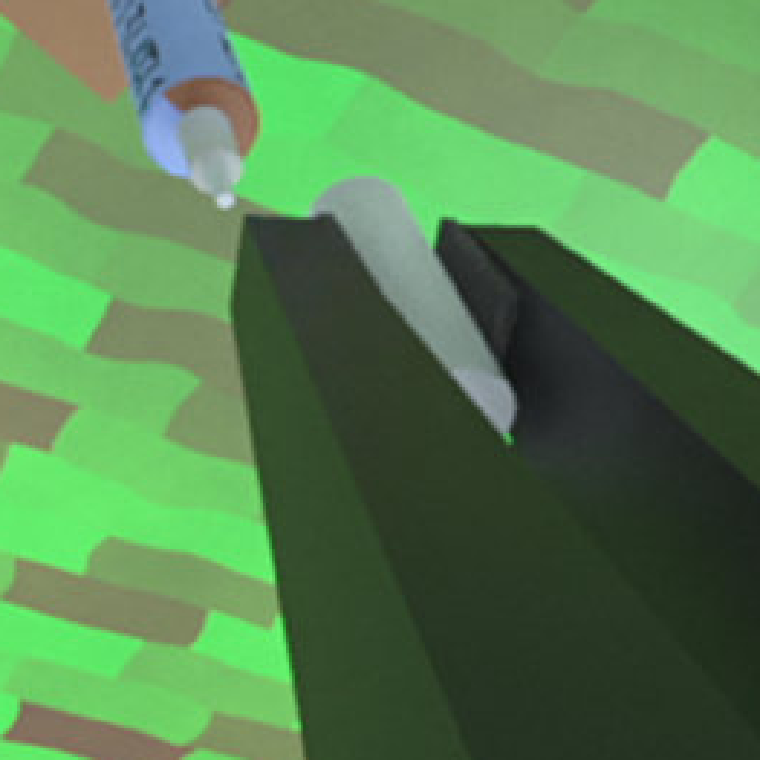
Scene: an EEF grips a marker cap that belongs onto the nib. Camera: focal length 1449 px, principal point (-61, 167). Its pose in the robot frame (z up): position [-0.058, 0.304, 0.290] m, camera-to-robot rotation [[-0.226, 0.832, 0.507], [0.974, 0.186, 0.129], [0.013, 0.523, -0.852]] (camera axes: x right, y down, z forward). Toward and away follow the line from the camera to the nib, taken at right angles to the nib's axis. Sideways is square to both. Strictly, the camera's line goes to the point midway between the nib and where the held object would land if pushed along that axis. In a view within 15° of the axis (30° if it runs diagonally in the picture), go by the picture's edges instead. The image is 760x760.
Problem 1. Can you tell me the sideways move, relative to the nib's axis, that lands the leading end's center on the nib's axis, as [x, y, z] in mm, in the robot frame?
[7.7, -9.0, 0.0]
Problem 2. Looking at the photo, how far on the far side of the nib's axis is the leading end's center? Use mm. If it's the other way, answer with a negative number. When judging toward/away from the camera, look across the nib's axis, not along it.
-0.6
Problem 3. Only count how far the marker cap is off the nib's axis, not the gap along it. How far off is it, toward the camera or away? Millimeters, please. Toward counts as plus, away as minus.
+0.6 mm
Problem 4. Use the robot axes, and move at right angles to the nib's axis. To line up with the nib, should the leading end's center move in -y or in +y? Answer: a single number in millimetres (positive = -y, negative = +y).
+9.0
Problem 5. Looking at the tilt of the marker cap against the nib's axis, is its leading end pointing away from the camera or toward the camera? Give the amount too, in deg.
0 degrees
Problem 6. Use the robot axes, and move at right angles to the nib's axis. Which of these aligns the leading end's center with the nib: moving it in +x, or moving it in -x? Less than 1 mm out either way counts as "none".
+x
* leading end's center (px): (354, 217)
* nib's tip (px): (225, 200)
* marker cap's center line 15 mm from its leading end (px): (398, 304)
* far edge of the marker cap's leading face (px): (368, 254)
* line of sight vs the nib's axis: 35 degrees
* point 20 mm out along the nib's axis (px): (262, 310)
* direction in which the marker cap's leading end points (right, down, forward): [-0.02, -0.51, 0.86]
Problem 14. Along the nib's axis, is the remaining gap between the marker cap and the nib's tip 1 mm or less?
no
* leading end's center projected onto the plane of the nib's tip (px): (327, 157)
